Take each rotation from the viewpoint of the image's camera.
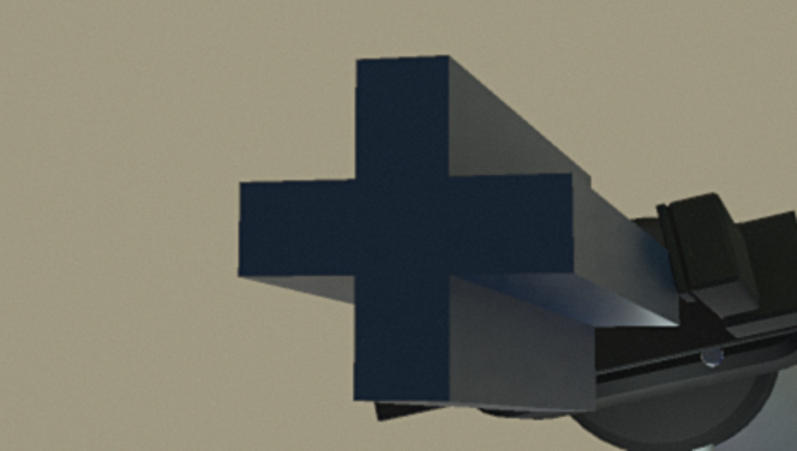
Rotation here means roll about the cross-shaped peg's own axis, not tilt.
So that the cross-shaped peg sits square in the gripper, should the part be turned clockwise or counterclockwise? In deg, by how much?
Counterclockwise, 12°

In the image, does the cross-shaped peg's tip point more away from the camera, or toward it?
Toward

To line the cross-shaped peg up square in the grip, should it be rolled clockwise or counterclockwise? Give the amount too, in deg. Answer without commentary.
Counterclockwise, 12°
